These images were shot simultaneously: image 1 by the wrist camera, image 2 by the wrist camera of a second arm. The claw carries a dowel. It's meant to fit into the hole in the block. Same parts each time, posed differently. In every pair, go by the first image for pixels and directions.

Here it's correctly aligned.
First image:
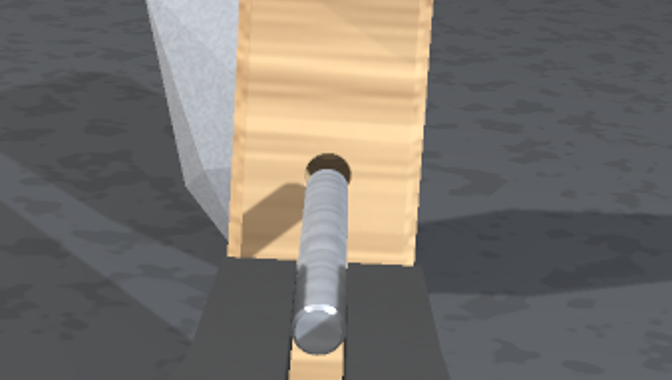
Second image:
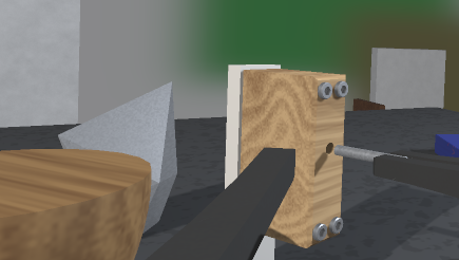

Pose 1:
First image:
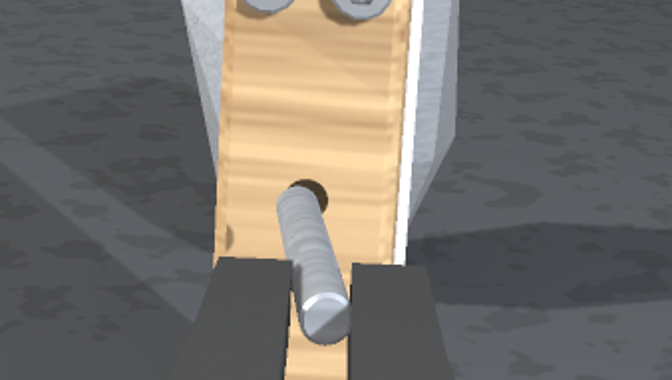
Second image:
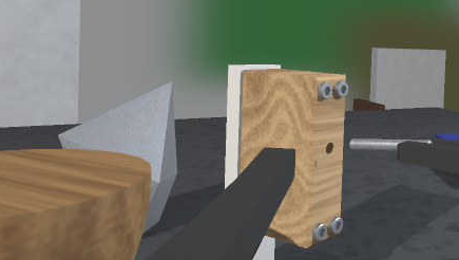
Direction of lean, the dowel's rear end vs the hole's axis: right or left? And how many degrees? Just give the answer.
8 deg right
